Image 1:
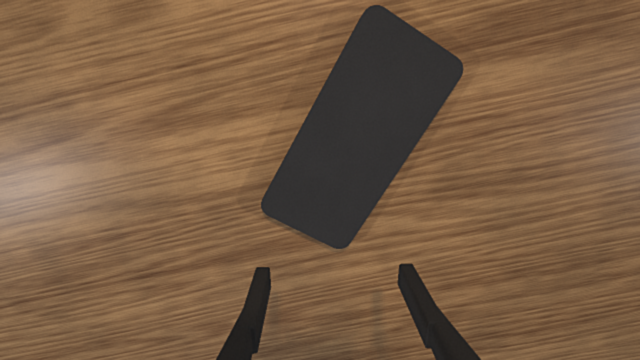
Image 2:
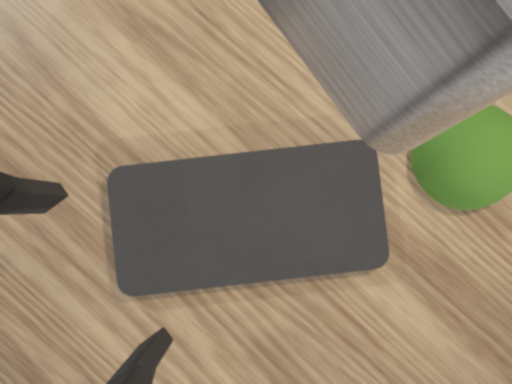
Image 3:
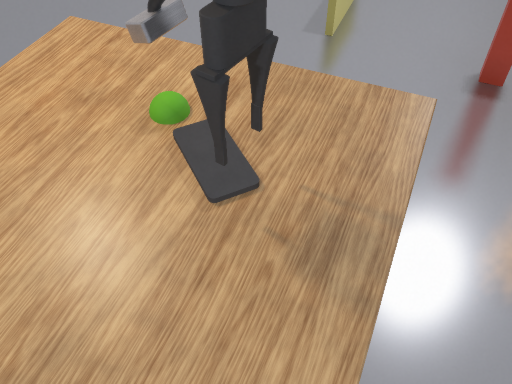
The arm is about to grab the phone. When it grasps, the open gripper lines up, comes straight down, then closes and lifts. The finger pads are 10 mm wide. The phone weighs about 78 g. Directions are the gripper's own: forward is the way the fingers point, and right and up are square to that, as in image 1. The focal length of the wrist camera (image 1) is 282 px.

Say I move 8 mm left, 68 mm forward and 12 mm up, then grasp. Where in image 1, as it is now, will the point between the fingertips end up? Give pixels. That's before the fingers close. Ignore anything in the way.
[317, 204]

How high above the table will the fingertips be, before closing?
1 mm

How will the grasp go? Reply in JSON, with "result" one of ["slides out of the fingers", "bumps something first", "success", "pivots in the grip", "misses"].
{"result": "bumps something first"}

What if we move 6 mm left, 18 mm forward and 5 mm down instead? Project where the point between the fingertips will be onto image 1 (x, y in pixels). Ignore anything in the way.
[322, 264]

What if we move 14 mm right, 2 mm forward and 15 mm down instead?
[360, 296]
